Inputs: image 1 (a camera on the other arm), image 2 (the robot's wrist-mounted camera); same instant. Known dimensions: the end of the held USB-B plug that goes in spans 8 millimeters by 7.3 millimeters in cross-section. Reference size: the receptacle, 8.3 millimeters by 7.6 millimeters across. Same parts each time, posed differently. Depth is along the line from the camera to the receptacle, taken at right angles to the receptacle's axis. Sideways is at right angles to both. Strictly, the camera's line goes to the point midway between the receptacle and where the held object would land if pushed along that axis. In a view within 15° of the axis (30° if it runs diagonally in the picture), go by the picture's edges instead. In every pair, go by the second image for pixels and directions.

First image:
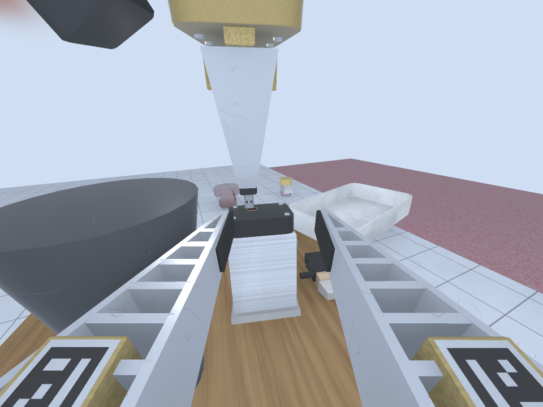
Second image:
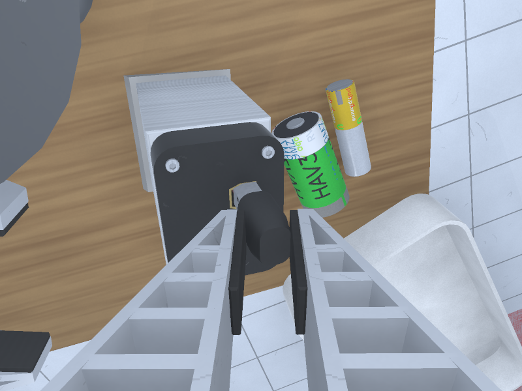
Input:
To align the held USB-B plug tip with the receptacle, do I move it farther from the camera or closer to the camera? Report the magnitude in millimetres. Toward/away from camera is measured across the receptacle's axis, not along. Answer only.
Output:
farther, 1.6 mm

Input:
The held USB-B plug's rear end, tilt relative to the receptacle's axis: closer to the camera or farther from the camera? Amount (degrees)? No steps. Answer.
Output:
0.0°

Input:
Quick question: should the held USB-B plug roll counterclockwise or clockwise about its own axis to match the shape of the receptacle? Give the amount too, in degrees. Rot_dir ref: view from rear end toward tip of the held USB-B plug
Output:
0.0°
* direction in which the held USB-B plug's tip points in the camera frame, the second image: [-0.30, -0.45, 0.84]

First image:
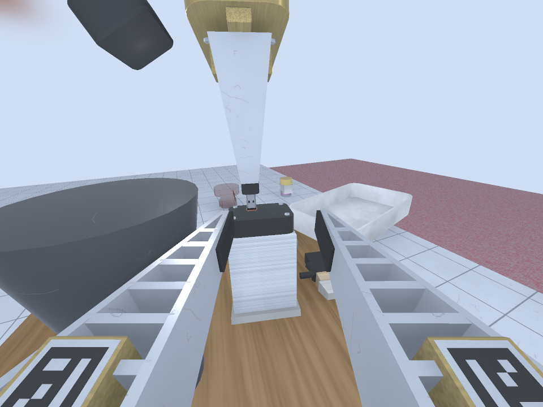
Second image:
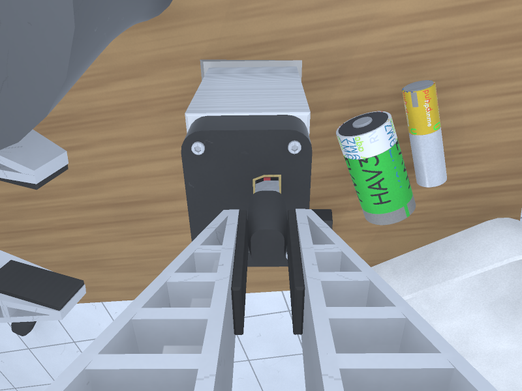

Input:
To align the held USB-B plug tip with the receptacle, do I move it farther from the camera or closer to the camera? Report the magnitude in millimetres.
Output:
0.0 mm

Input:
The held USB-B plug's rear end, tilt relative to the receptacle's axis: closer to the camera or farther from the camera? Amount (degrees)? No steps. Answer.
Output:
0.0°

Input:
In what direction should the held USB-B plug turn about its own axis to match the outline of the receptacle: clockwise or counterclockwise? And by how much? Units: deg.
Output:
0.0°
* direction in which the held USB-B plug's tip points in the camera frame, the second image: [0.01, -0.49, 0.87]

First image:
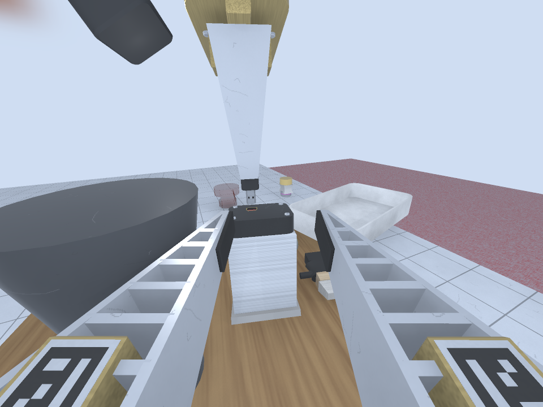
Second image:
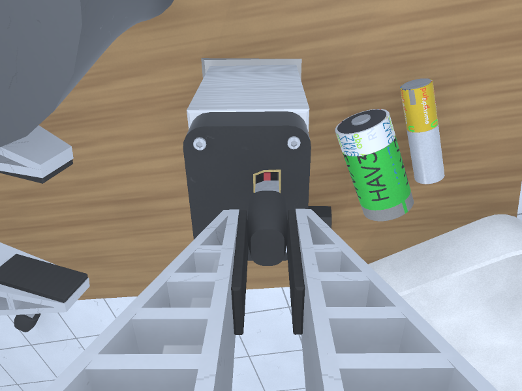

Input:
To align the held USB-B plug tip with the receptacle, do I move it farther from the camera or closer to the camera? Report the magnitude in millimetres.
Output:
0.0 mm

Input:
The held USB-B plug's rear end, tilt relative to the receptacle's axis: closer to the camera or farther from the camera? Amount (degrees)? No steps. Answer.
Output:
0.0°

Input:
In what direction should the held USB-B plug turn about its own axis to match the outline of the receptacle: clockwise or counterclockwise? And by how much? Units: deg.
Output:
0.0°
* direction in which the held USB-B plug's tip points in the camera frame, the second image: [0.01, -0.49, 0.87]
